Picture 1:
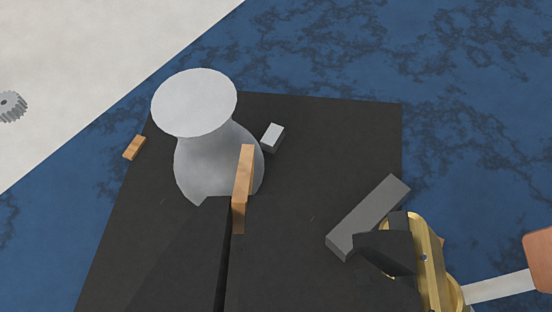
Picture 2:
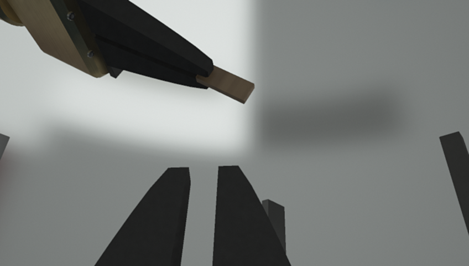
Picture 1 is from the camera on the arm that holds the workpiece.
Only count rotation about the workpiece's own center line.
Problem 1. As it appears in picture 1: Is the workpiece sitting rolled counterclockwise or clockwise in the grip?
clockwise
